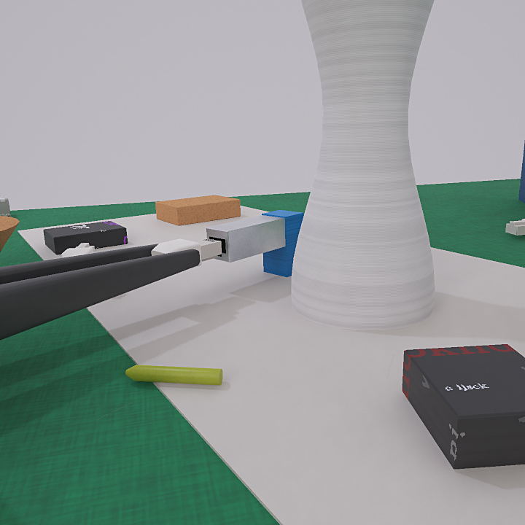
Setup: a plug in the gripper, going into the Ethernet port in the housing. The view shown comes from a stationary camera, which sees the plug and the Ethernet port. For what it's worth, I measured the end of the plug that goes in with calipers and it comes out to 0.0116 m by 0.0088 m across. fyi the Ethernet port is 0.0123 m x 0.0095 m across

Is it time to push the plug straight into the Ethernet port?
Yes. It's lined up and straight, so slide it straight in.

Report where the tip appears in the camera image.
(214, 245)

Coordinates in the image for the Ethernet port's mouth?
(217, 244)

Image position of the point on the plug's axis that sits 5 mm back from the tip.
(206, 247)

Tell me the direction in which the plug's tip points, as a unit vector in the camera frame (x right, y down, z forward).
[0.68, -0.21, 0.70]

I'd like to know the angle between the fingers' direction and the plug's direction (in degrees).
0 degrees

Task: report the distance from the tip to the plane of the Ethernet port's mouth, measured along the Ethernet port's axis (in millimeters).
2 mm

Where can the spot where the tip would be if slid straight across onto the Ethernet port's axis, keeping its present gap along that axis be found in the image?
(213, 245)

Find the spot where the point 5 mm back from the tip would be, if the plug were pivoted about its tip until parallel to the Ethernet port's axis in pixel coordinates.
(206, 247)
